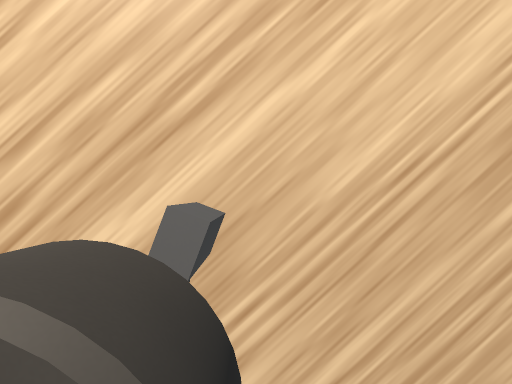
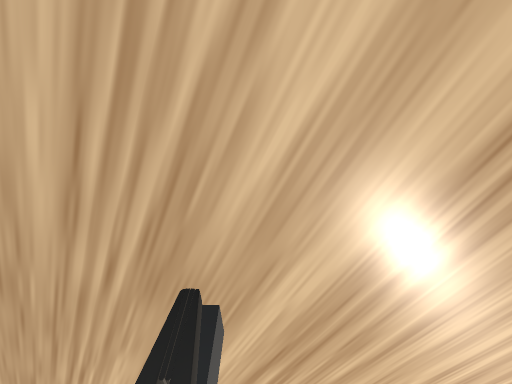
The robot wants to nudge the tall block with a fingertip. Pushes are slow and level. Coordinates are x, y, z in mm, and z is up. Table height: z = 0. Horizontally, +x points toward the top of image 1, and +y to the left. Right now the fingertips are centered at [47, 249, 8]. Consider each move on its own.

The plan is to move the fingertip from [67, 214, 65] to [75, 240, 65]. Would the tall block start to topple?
Yes.

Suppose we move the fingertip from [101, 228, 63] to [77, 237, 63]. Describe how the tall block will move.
It starts to tip over.
